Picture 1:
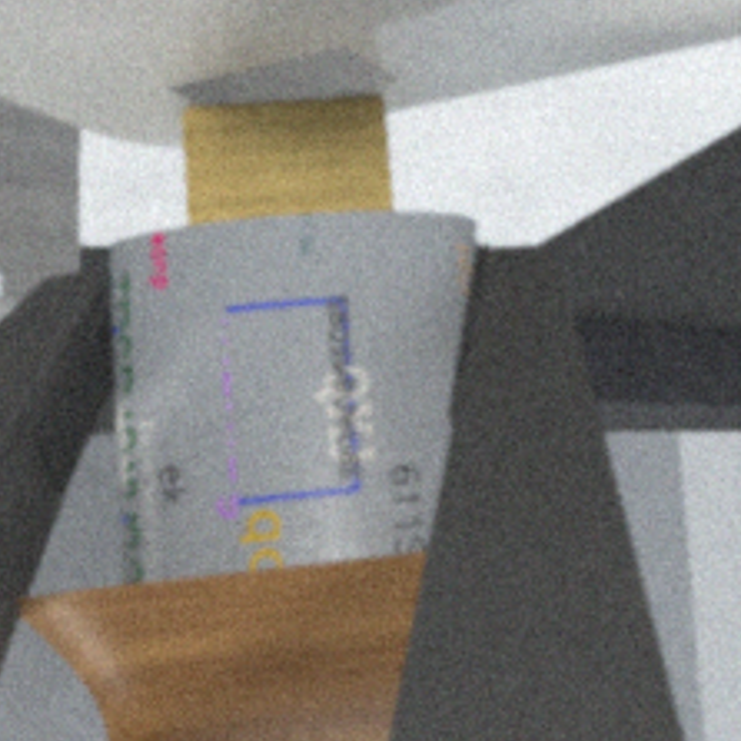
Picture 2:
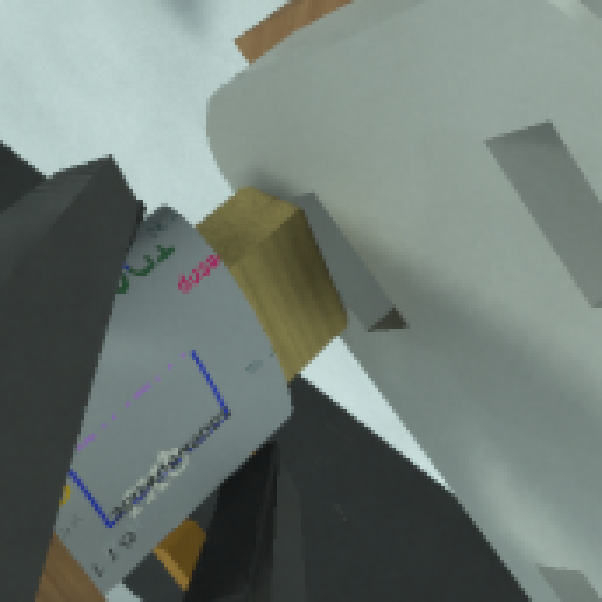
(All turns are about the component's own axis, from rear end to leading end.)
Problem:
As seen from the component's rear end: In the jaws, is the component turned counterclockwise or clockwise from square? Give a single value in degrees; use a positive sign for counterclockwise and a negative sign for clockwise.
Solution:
-11
